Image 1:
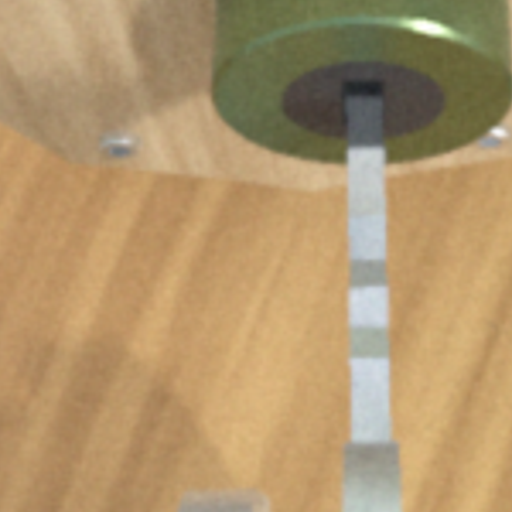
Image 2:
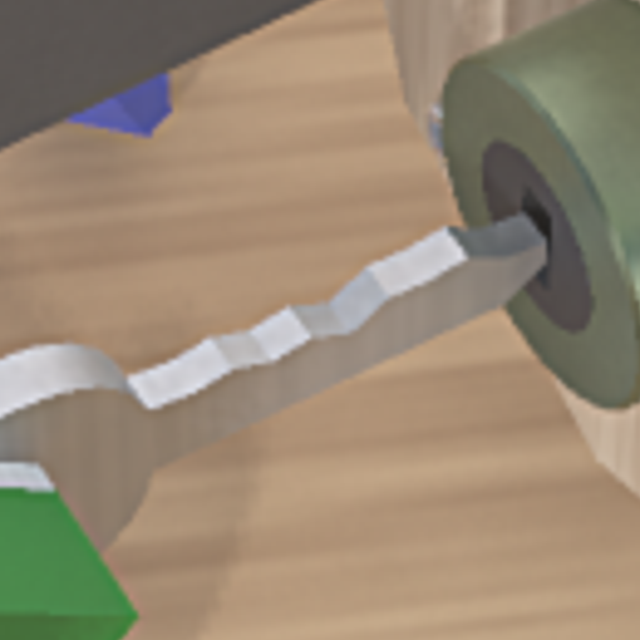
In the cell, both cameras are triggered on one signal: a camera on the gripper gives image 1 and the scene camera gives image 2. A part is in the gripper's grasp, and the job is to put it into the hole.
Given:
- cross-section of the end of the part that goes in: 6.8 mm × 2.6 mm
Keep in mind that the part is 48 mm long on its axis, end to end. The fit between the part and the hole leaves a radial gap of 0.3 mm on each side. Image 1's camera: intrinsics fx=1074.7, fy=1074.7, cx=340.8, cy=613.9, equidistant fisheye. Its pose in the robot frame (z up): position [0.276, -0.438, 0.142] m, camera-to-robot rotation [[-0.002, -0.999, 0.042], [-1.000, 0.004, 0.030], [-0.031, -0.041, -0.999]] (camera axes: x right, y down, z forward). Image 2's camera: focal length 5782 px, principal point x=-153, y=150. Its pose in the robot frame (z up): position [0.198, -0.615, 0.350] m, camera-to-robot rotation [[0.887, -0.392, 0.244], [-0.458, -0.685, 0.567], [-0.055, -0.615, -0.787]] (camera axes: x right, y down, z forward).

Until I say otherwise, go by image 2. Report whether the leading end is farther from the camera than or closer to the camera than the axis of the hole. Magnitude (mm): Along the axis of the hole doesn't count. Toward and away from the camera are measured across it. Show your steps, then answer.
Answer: Image 2: leading end at x=535, y=237, hole at x=536, y=236
Image 1: leading end at x=364, y=103, hole at x=363, y=102
Let g be the gap along the axis, d the offset away from image 2's camera, and s the offset downward in image 2
s ≈ 0.0 mm
In image 2 it looks 0.1 mm out along the axis: 0.94 g + 0.34 d = 0.1
In image 1 it looks 0.1 mm across the axis (right is positive): -0.52 d + 0.85 s = 0.1
Solving: g = 0.2 mm, d = -0.2 mm
Final answer: closer, 0.2 mm
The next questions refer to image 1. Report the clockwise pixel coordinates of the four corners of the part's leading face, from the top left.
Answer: x=347, y=97, x=381, y=97, x=381, y=109, x=347, y=110
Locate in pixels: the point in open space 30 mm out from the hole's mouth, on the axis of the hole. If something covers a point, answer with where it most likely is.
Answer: x=366, y=476
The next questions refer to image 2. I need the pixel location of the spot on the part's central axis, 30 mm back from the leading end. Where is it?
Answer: x=106, y=439
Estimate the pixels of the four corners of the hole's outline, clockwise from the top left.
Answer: x=524, y=181, x=553, y=218, x=548, y=292, x=520, y=255
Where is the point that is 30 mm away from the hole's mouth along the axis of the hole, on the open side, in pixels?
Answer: x=105, y=435
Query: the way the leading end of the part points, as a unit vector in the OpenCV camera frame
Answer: [0.88, -0.40, 0.25]
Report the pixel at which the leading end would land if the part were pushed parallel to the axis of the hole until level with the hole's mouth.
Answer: x=537, y=236
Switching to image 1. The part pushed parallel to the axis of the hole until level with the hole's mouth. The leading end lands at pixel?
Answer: x=364, y=102
